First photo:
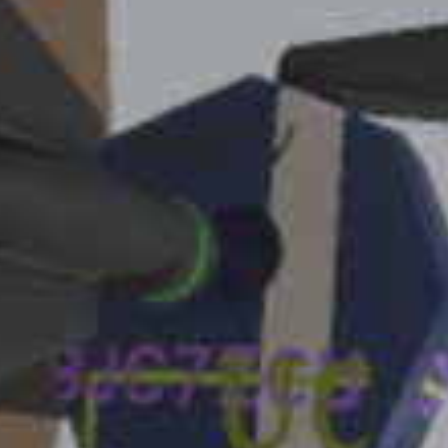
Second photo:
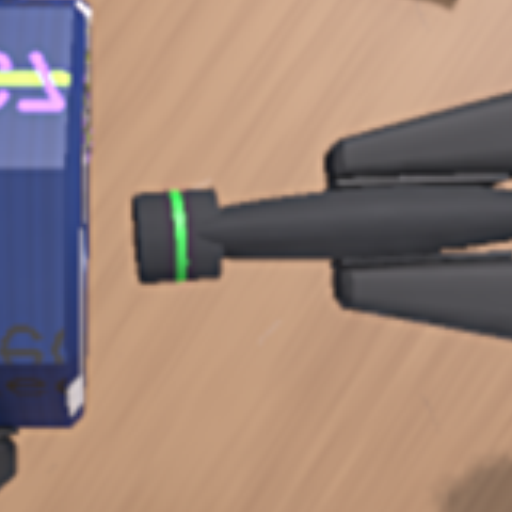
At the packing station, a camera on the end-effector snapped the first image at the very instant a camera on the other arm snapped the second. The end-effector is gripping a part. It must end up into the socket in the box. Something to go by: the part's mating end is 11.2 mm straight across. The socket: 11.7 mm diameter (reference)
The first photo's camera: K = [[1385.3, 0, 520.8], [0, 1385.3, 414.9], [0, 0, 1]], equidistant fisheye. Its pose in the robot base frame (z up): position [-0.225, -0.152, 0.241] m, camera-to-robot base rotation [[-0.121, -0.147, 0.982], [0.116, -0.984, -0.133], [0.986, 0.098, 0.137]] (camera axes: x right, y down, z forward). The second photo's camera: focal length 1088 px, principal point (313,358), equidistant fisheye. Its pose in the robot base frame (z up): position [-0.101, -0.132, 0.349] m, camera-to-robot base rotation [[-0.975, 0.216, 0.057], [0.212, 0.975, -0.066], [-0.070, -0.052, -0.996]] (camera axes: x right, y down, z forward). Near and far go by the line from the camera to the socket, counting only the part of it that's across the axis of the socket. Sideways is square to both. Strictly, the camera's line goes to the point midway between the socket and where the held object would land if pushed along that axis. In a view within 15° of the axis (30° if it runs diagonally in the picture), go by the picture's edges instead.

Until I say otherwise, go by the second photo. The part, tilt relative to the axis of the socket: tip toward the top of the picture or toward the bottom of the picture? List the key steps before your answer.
Tip at (135,239)
30 mm back along its center line: (375,222)
If it were straight, that would be at (378,243)
The difference has a component of 20.6 px toward the top of the picture
At about 7.99 px/mm, that's 20.6 / 7.99 = 2.6 mm
Its tail end leans asin(2.6 / 30) = 5° that way, so its tip points toward the bottom of the picture
Answer: down

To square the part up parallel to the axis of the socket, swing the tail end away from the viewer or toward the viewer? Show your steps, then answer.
If it were straight, the part would be seen about 91° from end-on
It's seen about 94° from end-on
Its tail end leans 94 - 91 = 3° away from the viewer, so its tip points toward the viewer
Answer: toward

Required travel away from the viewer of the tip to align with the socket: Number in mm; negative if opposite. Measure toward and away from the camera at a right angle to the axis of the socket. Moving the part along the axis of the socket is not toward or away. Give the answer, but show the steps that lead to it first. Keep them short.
The second photo: tip at (135,239), socket at (84,242)
The first photo: tip at (173,251), socket at (232,253)
Let g be the gap along the axis, d the offset away from the second photo's camera, and s the offset downward in the second photo
s ≈ -0.4 mm
In the second photo it looks 6.1 mm out along the axis: 1.0 g + 0.03 d = 6.1
In the first photo it looks 5.6 mm out along the axis: 0.37 g + 0.75 d + 0.54 s = 5.6
Solving: g = 6.0 mm, d = 4.8 mm
Answer: -4.8
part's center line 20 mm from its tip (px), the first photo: (92,230)
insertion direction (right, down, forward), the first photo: [0.11, 0.08, 0.99]
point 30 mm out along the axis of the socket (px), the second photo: (339,245)
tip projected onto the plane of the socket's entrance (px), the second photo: (85,239)
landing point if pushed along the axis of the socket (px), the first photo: (191,261)
